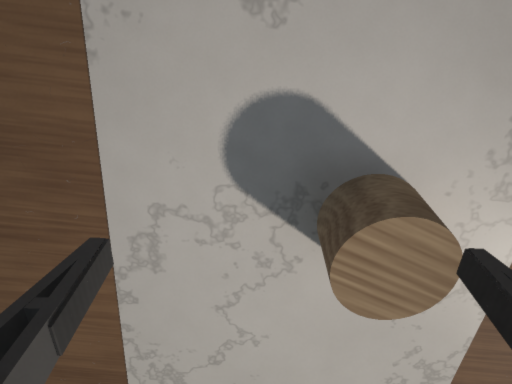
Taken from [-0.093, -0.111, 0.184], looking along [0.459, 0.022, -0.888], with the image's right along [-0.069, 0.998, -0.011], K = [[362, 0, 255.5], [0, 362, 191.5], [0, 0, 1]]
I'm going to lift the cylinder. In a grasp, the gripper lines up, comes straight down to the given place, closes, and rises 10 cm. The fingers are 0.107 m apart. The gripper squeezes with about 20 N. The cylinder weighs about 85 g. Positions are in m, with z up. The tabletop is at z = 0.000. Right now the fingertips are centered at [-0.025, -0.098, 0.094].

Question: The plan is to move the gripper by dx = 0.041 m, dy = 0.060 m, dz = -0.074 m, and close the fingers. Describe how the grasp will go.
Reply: It's held firmly, and lifts cleanly.

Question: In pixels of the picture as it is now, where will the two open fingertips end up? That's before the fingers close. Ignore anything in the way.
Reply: [280, 237] and [476, 242]

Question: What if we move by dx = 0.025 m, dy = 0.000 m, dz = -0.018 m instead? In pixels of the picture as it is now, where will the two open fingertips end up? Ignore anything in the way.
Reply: [136, 275] and [416, 283]
